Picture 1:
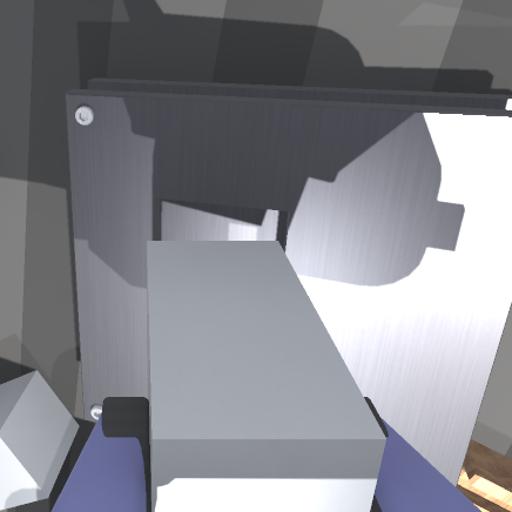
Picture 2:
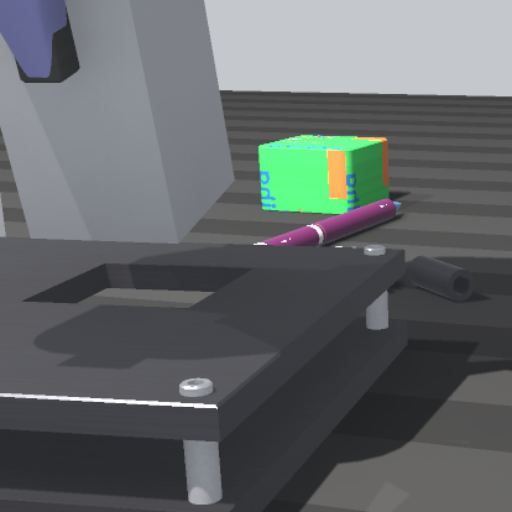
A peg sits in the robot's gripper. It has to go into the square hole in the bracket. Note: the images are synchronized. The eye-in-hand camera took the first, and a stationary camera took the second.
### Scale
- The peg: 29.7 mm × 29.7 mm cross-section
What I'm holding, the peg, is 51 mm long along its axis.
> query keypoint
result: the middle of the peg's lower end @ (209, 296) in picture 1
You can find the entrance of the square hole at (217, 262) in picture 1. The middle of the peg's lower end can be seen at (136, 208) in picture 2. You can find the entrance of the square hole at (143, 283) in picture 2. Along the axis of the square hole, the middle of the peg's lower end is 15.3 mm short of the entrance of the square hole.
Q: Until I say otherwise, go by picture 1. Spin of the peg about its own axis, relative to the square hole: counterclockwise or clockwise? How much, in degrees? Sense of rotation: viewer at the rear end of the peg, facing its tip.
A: 0°
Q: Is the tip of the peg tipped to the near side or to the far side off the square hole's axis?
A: Far side
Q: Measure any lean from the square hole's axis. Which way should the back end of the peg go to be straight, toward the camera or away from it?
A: Away from the camera, by 2°.
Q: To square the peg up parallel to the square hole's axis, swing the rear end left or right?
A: Left
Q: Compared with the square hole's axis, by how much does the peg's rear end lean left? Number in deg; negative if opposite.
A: -14
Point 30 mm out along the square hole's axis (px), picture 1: (202, 338)
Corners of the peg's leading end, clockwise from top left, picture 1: (146, 240), (278, 240), (266, 347), (146, 347)
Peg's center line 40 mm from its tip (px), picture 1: (243, 449)
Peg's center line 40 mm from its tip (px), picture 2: (92, 3)
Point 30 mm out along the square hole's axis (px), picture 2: (129, 132)
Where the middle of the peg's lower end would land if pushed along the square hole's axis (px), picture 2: (144, 283)
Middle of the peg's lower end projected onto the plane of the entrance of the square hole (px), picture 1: (216, 262)
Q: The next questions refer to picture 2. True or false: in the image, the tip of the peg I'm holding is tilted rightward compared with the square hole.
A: True
